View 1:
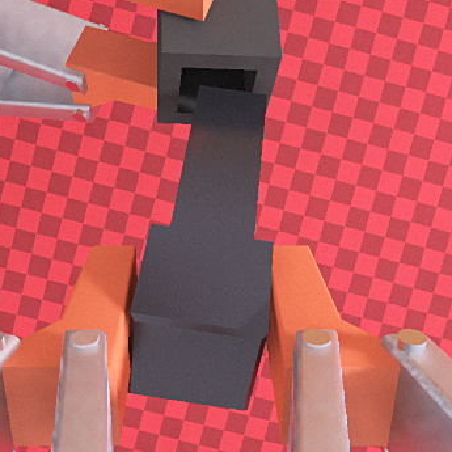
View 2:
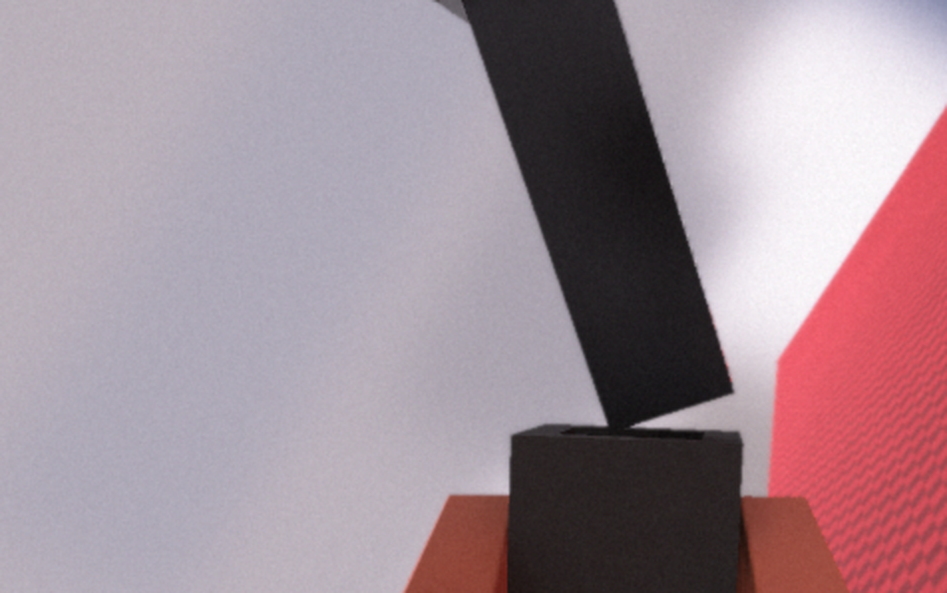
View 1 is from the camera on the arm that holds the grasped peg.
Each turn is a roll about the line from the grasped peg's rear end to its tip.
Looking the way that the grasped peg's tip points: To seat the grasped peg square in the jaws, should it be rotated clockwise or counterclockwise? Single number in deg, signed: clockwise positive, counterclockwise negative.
-5.9

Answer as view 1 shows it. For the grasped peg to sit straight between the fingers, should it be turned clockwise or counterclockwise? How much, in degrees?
Counterclockwise, 5.9 deg

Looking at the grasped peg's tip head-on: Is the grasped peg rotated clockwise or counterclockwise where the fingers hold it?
Counterclockwise
